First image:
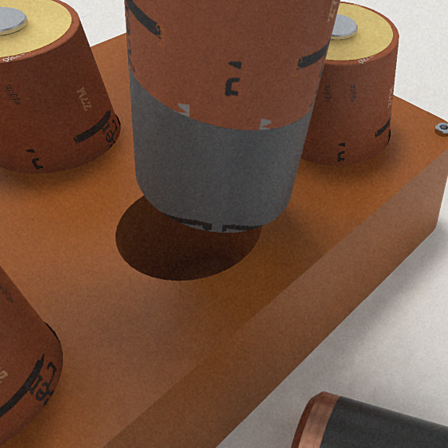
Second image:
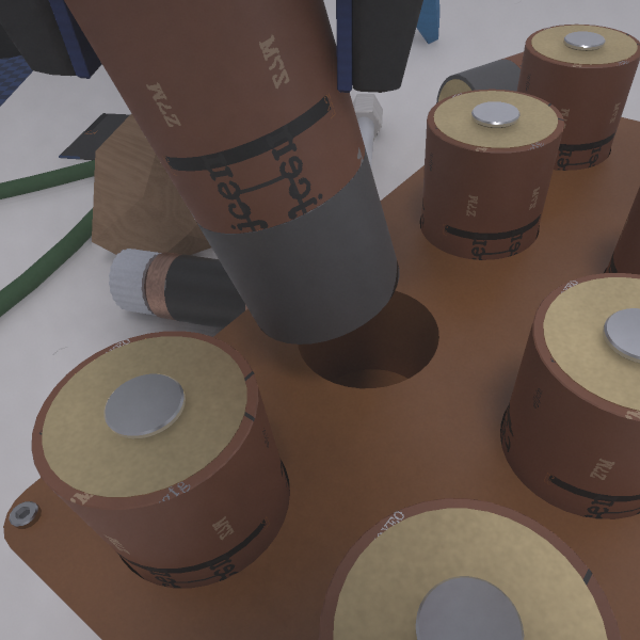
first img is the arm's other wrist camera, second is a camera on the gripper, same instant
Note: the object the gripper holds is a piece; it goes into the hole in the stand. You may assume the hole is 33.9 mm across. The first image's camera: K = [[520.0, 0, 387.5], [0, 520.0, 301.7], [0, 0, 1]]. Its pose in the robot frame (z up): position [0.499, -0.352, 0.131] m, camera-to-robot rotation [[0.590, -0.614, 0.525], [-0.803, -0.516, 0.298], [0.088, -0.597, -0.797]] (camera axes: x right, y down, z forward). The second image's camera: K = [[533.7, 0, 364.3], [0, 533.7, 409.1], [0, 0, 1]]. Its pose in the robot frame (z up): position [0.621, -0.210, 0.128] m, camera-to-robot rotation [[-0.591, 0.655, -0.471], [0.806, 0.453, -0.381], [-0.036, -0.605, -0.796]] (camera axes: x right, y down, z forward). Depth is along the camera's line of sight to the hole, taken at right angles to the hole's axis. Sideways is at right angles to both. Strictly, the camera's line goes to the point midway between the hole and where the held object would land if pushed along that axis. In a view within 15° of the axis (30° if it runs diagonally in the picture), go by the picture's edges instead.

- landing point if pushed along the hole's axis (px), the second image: (331, 338)
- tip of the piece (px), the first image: (217, 177)
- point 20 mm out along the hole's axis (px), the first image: (170, 159)
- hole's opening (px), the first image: (190, 226)
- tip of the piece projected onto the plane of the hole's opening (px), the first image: (228, 225)
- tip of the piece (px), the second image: (325, 289)
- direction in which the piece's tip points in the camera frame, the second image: [0.27, 0.59, 0.76]
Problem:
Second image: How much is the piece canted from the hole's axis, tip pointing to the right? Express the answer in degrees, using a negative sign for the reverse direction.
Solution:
14
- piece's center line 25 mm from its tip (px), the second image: (280, 183)
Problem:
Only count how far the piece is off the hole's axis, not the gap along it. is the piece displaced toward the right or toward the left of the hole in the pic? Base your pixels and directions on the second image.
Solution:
toward the left
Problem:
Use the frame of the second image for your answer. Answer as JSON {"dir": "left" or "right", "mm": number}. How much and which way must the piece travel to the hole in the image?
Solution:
{"dir": "right", "mm": 8.8}
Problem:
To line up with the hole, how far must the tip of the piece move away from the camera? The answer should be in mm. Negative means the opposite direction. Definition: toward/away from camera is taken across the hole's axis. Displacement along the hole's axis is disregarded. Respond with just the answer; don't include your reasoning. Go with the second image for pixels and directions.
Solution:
0.5
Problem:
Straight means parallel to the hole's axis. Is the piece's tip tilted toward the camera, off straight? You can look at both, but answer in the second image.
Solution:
Yes.
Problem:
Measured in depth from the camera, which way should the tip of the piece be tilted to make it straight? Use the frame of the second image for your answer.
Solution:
Away from the camera
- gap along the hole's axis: 15.0 mm
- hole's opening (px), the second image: (368, 334)
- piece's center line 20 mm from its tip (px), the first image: (224, 100)
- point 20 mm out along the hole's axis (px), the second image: (365, 265)
